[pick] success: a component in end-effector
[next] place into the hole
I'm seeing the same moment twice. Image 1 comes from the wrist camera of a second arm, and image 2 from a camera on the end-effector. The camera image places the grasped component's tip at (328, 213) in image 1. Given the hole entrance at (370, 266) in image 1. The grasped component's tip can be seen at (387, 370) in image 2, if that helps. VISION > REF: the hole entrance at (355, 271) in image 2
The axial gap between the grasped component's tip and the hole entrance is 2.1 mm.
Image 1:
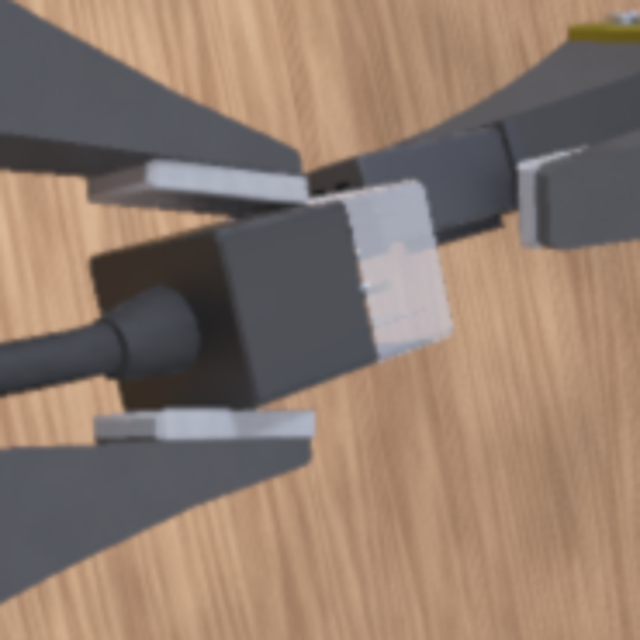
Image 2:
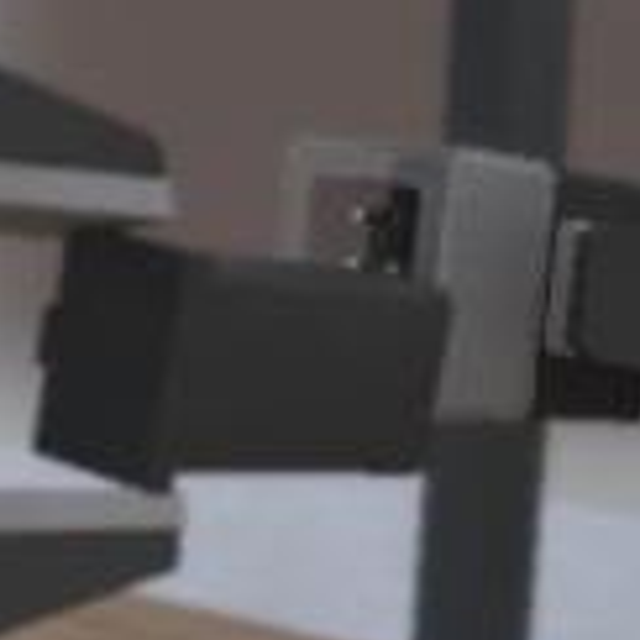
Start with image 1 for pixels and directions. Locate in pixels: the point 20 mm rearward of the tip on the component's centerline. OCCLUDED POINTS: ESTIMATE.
(462, 179)
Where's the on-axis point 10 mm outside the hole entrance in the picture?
(440, 245)
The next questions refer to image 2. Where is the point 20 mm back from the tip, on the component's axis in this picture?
(143, 357)
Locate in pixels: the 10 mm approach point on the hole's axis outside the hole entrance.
(243, 260)
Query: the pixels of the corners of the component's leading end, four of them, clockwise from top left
(350, 264), (460, 293), (424, 479), (317, 444)
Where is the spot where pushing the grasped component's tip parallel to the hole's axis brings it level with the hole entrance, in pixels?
(410, 371)
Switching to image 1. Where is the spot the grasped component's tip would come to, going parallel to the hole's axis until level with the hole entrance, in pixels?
(312, 217)
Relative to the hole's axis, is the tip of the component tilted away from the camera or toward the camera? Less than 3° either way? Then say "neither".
neither
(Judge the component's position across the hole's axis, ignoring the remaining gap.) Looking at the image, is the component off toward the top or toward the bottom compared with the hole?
It's off toward the top of the image.
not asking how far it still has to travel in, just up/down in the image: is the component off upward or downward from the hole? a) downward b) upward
b
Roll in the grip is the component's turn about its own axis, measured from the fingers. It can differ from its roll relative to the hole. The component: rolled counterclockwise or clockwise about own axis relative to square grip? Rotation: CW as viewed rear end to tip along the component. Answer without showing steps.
clockwise
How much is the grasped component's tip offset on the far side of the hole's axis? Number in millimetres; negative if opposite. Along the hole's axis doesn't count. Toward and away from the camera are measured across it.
5.1
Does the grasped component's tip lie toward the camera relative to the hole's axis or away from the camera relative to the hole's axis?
away
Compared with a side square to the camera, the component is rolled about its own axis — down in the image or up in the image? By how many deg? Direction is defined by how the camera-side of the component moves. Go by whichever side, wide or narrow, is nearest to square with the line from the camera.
up, 2°
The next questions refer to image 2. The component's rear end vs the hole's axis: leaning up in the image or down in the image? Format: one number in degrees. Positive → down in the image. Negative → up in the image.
0
